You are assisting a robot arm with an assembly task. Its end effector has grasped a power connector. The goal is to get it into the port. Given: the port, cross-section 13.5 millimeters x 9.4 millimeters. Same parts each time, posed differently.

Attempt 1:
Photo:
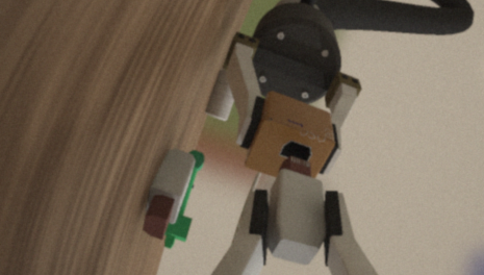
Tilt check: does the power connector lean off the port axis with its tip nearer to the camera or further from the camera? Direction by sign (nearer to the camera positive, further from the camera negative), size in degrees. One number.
0

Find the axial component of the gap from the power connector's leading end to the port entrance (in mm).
11.2 mm

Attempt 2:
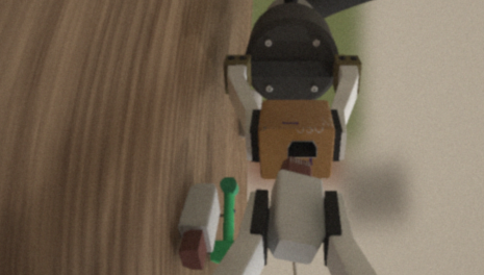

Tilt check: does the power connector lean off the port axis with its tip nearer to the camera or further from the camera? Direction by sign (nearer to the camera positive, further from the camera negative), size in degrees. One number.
0

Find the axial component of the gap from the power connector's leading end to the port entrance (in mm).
13.3 mm

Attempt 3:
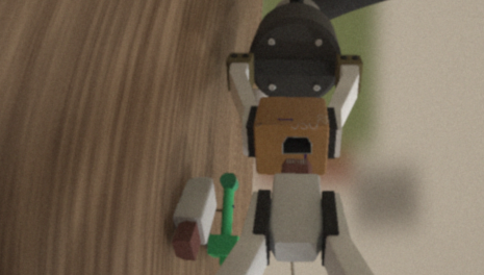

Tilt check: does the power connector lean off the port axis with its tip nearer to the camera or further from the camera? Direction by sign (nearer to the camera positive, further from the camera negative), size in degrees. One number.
0

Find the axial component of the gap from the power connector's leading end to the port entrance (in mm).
16.3 mm

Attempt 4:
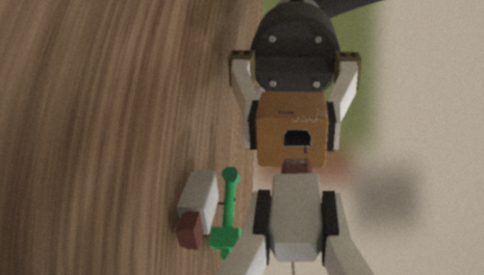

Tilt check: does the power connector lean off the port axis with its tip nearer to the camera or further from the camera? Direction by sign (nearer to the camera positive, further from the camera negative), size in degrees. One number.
0

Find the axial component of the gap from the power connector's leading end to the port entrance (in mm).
22.9 mm

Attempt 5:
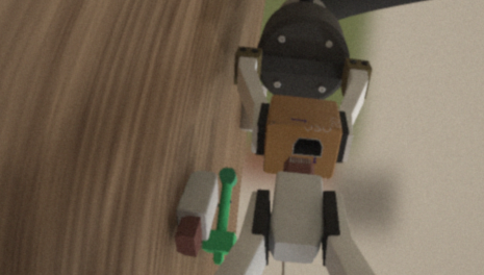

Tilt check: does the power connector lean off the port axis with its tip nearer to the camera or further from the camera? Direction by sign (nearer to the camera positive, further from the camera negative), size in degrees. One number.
1

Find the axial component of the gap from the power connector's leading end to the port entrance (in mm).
14.7 mm

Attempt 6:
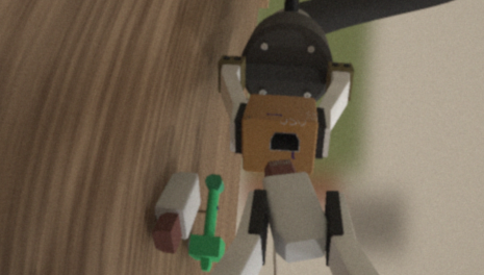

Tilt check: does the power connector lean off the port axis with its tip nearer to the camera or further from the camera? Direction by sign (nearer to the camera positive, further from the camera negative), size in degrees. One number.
2

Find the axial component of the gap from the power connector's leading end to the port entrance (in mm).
16.0 mm

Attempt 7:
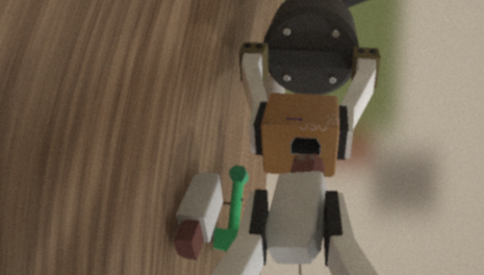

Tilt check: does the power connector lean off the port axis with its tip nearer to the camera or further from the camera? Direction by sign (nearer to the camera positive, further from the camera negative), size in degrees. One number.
4

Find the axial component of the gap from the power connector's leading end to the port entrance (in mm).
11.1 mm

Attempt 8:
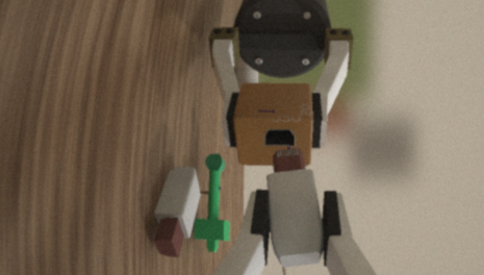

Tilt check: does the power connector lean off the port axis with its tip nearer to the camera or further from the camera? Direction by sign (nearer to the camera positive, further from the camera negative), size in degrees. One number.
7

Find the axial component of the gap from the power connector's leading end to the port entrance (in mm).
12.2 mm
